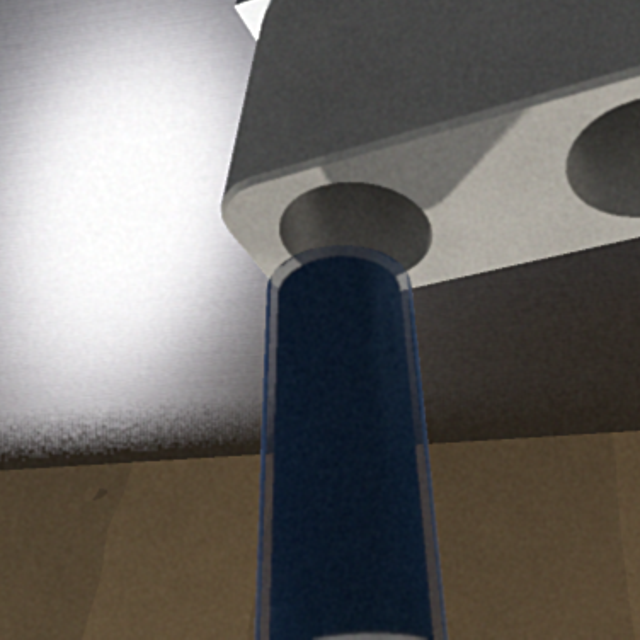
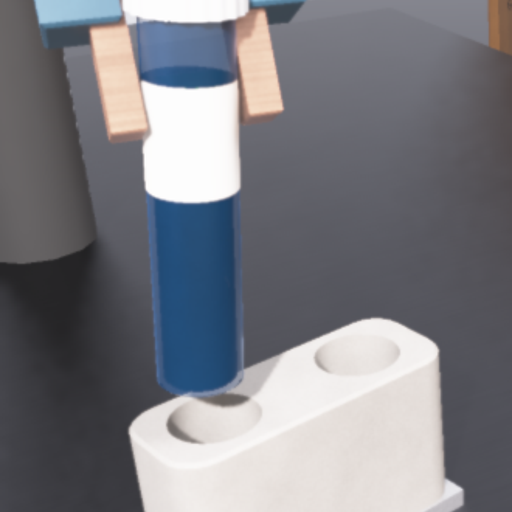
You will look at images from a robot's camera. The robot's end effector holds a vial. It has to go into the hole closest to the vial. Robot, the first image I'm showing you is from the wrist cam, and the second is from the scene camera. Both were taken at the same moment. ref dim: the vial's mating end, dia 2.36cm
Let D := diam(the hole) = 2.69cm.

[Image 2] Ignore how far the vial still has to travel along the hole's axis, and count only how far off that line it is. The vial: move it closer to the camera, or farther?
Closer

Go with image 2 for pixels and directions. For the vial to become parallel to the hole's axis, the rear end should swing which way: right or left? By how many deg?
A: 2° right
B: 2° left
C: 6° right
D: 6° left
D
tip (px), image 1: (339, 286)
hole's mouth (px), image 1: (355, 235)
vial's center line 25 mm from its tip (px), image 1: (344, 424)
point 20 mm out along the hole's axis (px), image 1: (348, 330)
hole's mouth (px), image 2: (214, 417)
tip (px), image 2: (201, 379)
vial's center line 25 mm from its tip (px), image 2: (197, 298)
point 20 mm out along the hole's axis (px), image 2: (205, 356)
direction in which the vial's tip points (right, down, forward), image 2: [-0.07, 0.90, 0.42]
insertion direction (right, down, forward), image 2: [0.02, 0.89, 0.46]
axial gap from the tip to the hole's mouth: 12.4 mm
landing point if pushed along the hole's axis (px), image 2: (207, 416)
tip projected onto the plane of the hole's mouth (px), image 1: (344, 229)
